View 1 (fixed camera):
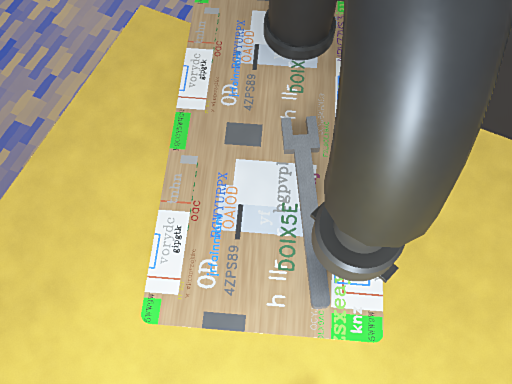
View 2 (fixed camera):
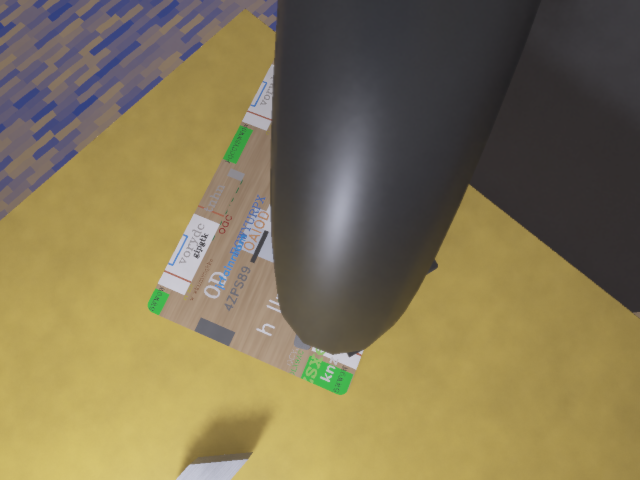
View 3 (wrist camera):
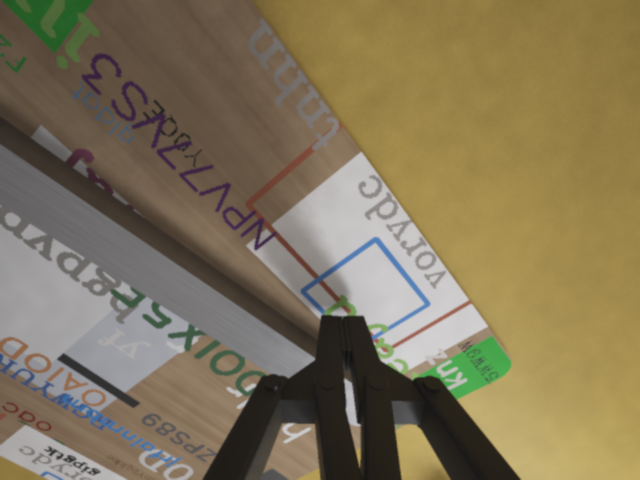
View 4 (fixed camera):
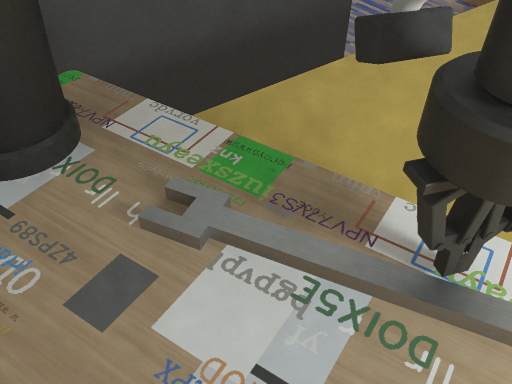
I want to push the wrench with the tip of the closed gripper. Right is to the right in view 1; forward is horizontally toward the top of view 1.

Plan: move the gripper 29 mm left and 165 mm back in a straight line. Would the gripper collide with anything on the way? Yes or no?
Yes
